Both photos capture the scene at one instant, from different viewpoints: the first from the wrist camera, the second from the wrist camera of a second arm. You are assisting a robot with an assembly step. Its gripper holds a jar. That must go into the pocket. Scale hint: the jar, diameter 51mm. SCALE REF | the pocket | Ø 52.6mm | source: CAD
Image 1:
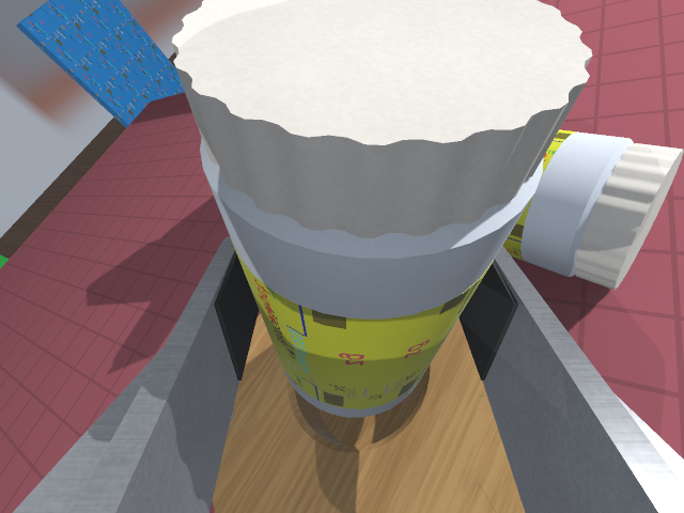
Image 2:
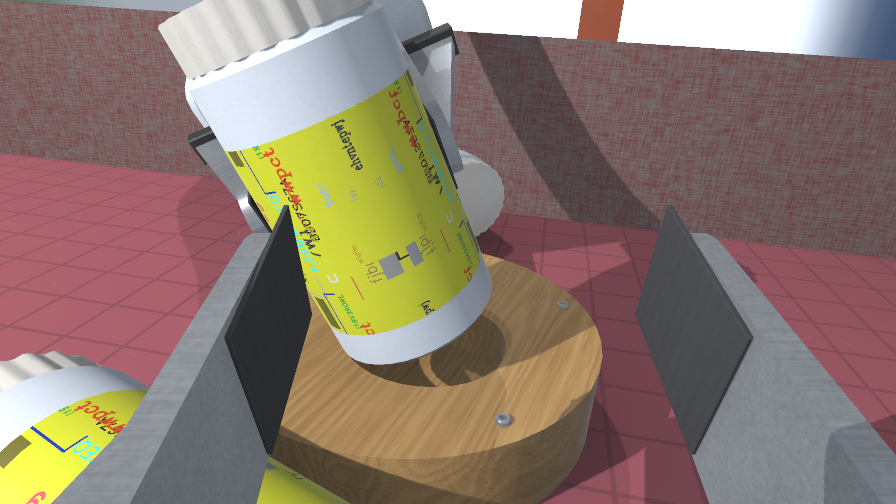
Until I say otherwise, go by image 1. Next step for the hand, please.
Tilt the jar's rear end 24.6 degrees left, pivoting on its leading end. Move the jar 5 mm left and 5 mm down in the image. Then slide it straight in.
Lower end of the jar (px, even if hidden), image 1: [352, 339]
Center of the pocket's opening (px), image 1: [353, 364]
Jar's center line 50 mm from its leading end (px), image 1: [359, 254]
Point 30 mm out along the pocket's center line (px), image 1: [315, 335]
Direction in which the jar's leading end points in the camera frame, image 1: [0.00, 0.60, 0.80]
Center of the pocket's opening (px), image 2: [428, 333]
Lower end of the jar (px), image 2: [417, 311]
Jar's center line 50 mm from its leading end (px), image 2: [348, 170]
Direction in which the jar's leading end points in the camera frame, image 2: [0.35, 0.82, 0.45]
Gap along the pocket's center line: 12 mm
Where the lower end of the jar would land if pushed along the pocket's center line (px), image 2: [416, 342]
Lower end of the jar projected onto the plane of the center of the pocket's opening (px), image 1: [365, 350]
